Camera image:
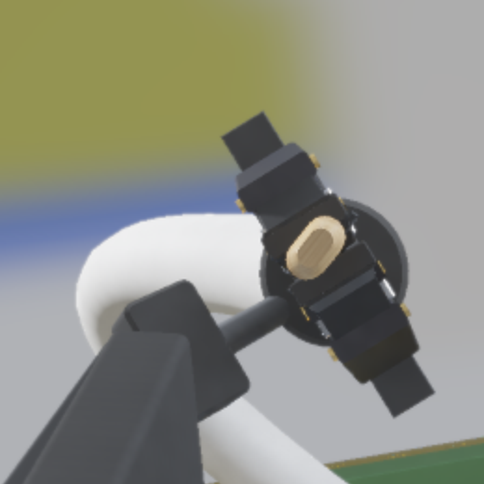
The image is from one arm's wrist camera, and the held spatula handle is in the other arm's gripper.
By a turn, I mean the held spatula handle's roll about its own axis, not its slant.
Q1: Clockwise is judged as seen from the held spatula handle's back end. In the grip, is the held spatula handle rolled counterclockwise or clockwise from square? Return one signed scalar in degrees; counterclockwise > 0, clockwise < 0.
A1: -20
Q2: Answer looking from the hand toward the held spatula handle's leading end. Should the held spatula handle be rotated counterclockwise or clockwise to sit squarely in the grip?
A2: counterclockwise
